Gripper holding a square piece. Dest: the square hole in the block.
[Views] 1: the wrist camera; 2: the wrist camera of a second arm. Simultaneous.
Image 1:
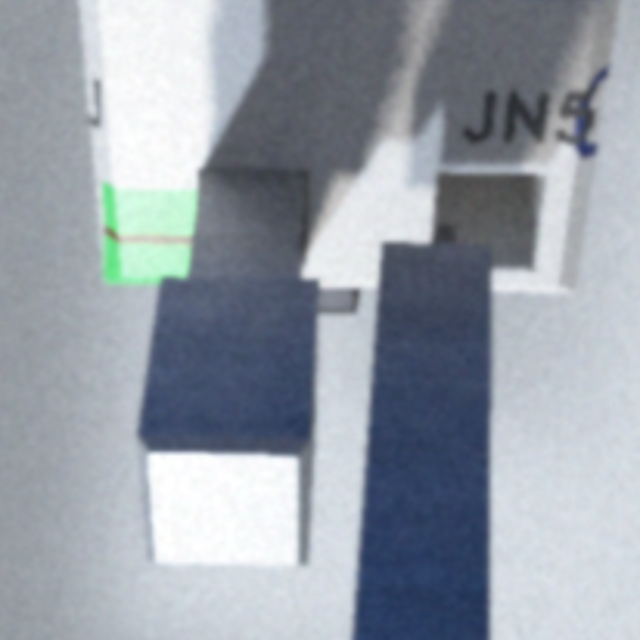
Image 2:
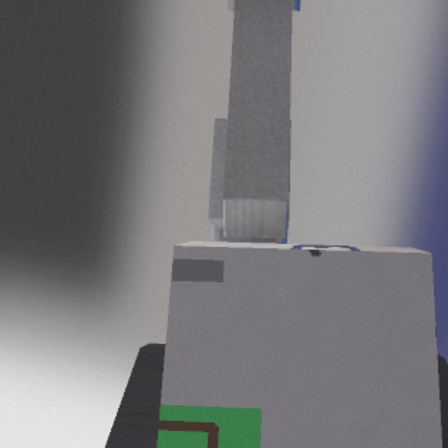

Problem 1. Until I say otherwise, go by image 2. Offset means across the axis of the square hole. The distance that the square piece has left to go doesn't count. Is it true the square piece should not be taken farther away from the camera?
Yes
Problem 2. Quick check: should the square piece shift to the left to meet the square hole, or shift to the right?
It should shift to the left.
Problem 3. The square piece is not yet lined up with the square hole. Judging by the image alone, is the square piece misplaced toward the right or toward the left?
Toward the right
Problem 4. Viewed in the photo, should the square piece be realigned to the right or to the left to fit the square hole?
Left
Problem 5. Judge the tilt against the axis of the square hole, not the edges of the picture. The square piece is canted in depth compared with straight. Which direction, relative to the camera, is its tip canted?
Toward the camera
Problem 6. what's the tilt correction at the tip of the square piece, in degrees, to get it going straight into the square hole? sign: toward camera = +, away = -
-2°
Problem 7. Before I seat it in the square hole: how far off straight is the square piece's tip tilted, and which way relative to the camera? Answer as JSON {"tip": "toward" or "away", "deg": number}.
{"tip": "toward", "deg": 2}
